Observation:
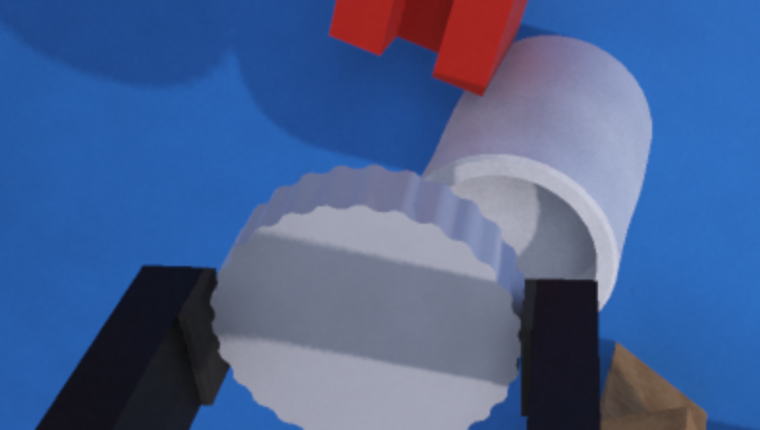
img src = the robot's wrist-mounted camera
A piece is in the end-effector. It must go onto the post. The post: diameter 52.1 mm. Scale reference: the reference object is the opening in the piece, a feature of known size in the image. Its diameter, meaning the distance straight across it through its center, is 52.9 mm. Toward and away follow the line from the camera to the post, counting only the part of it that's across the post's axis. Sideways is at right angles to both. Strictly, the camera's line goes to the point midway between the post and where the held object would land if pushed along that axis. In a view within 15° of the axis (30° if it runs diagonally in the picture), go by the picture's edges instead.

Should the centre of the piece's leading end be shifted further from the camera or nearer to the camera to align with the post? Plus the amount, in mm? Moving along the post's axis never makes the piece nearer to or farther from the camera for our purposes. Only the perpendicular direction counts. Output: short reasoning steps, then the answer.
Leading end at (380, 294), post at (506, 256)
Gap along the axis ≈ 34.8 mm
Pushed straight on, it lands at (429, 206)
Its miss has a component of 12.7 px nearer to the camera
Scale that way ≈ 3.54 px/mm
Offset = 12.7 / 3.54 = 3.6 mm
Answer: further, 3.6 mm
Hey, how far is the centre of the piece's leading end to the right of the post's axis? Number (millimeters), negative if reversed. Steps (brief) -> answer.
Leading end at (380, 294), post at (506, 256)
Gap along the axis ≈ 34.8 mm
Pushed straight on, it lands at (429, 206)
Its miss has a component of 91.3 px to the left
Scale that way ≈ 4.37 px/mm
Offset = 91.3 / 4.37 = 20.9 mm
Answer: -20.9
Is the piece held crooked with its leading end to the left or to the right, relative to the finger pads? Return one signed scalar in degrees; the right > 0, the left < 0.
0
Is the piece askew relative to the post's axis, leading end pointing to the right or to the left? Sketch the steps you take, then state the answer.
Leading end at (380, 294)
10 mm back along its center line: (371, 325)
If it were straight, that would be at (364, 324)
The difference has a component of 7.2 px to the right
At about 5.31 px/mm, that's 7.2 / 5.31 = 1.4 mm
Its tail end leans asin(1.4 / 10) = 8° that way, so its leading end points to the left
Answer: left
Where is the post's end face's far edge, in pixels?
(469, 329)
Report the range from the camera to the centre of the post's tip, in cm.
22.5 cm
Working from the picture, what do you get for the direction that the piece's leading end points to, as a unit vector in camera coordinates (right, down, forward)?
[0.02, -0.59, 0.81]
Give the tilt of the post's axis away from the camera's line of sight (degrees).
36°
